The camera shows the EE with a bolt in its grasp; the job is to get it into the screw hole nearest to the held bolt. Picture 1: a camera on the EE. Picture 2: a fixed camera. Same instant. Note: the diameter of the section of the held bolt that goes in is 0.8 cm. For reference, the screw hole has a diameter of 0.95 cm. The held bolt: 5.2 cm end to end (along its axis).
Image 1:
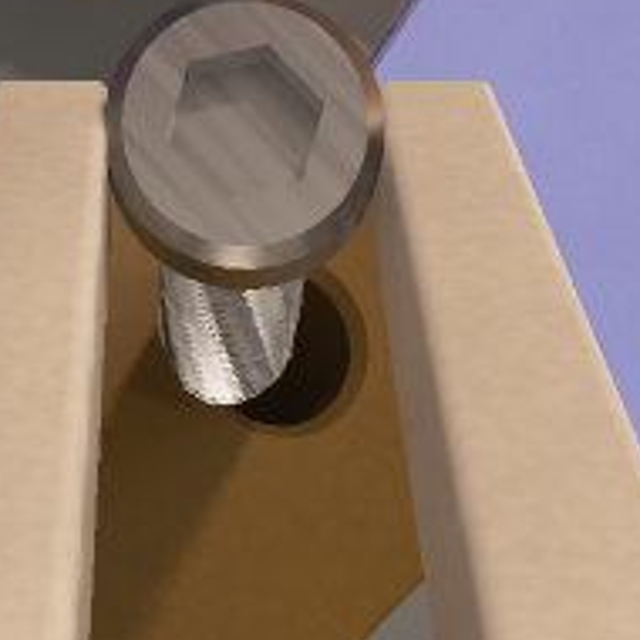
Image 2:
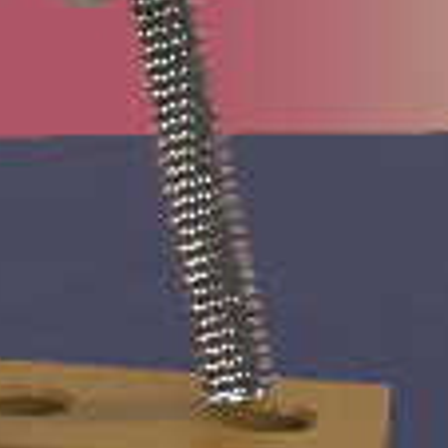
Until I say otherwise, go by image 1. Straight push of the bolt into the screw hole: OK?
No. Tilt the bolt's tail end 14.9° right and 4.5° up in the image, pivoting on its tip. Shift the bolt 0.0037 m right. Then slide it straight in.
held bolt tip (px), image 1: (226, 336)
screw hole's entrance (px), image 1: (280, 342)
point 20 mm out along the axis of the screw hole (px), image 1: (385, 250)
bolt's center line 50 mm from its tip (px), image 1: (244, 133)
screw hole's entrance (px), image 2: (266, 417)
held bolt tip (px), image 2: (240, 398)
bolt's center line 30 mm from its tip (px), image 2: (184, 110)
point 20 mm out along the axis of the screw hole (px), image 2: (275, 225)
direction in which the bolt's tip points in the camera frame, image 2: [0.20, 0.98, 0.09]
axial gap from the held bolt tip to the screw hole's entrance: 0.0011 m
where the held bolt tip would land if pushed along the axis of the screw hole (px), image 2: (240, 408)
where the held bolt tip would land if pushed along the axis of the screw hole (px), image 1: (221, 341)
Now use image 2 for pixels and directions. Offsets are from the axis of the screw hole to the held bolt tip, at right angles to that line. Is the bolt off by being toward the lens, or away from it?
Away from the lens, 2.6 mm.
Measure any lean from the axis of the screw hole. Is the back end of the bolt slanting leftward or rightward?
It slants leftward.
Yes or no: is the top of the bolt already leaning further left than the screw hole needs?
yes
